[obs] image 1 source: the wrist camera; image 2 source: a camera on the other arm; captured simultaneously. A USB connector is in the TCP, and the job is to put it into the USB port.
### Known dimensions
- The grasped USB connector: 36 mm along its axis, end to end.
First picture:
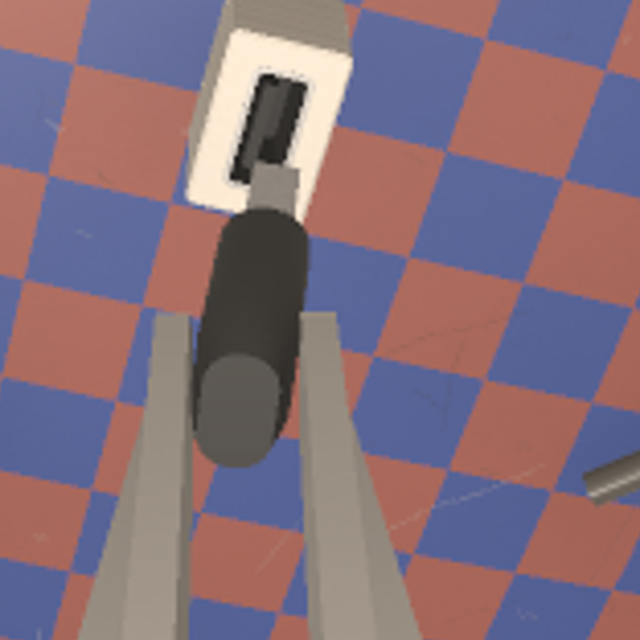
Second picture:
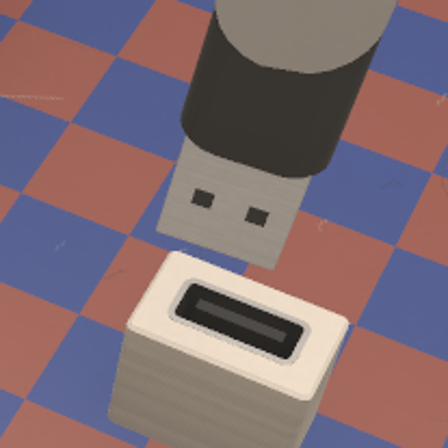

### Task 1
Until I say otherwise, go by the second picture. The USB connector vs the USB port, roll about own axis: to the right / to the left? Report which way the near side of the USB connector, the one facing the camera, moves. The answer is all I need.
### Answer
right

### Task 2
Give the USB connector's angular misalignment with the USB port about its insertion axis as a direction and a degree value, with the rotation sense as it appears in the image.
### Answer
anticlockwise 8 deg

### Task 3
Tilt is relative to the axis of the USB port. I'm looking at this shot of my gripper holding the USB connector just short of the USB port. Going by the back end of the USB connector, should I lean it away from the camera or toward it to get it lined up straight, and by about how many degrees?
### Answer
Toward the camera, 5°

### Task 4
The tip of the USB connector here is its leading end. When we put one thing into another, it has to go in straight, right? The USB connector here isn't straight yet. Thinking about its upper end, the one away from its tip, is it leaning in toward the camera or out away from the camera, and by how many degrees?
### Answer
Out away from the camera, 5 degrees.

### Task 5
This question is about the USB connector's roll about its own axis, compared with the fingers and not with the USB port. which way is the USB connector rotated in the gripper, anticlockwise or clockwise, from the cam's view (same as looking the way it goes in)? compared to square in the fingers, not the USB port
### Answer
clockwise

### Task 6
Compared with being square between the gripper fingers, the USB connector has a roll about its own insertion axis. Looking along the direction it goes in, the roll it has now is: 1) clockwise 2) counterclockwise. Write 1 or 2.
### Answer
1

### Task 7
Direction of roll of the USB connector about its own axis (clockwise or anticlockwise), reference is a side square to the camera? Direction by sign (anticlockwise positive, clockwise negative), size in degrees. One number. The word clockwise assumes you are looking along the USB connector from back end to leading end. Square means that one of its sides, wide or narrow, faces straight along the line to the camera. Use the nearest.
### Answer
0

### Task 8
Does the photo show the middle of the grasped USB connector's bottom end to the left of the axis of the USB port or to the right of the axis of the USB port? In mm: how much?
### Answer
4.1 mm left

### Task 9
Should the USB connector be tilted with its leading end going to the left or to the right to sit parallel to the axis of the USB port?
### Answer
right

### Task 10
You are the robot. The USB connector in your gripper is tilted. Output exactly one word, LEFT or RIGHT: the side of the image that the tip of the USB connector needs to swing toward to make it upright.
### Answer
RIGHT

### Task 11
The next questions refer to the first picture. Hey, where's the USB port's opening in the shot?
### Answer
x=268, y=132

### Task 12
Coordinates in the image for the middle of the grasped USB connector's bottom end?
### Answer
x=269, y=220

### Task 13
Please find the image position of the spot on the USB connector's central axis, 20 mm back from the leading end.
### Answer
x=253, y=317

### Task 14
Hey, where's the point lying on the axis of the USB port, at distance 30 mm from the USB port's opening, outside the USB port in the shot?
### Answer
x=274, y=287

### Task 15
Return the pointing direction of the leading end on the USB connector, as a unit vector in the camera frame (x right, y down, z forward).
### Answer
[0.09, -0.42, 0.90]

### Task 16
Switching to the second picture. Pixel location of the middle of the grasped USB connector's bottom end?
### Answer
x=218, y=238

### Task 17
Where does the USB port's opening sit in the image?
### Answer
x=239, y=321

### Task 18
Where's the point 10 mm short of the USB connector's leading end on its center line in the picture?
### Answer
x=247, y=157

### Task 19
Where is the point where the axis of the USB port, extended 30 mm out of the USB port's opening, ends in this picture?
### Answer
x=305, y=94

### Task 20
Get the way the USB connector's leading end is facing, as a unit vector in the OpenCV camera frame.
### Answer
[-0.13, 0.62, 0.78]

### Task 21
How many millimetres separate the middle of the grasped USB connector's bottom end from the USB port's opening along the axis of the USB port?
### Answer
10.9 mm

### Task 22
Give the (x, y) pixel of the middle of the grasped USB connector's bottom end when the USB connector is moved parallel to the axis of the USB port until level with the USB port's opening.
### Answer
x=199, y=313

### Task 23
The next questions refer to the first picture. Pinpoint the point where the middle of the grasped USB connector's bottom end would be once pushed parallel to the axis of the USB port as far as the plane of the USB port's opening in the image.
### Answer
x=267, y=168

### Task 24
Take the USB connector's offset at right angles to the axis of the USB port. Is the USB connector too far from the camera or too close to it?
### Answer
Too far from the camera, by 4.1 mm.

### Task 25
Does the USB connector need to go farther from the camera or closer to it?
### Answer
Closer to the camera, by 4.1 mm.

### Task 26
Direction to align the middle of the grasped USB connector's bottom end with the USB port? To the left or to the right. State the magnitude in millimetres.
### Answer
0.2 mm right
